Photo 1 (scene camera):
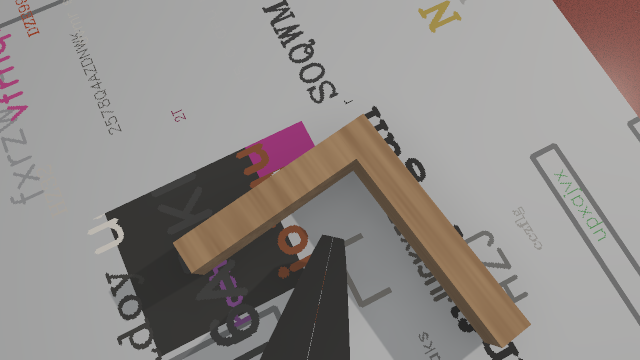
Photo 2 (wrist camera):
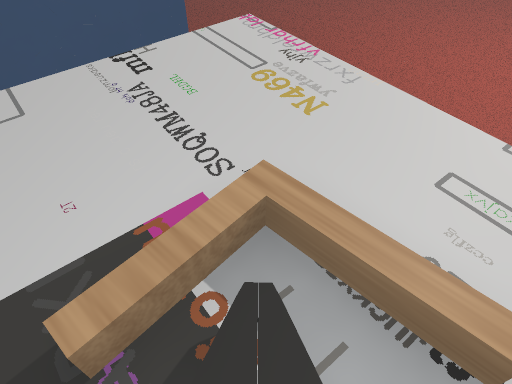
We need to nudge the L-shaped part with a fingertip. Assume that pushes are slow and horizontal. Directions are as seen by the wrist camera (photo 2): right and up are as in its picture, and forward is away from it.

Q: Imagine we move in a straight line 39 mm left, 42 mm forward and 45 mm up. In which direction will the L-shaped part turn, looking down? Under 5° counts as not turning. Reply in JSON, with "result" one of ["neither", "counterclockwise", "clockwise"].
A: {"result": "clockwise"}

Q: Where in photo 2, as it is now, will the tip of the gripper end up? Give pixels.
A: [192, 196]

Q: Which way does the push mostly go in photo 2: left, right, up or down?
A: up

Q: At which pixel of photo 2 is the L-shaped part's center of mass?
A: [280, 259]

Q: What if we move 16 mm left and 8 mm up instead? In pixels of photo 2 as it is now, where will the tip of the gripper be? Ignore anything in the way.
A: [225, 275]

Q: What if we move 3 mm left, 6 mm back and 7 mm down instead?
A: [250, 311]
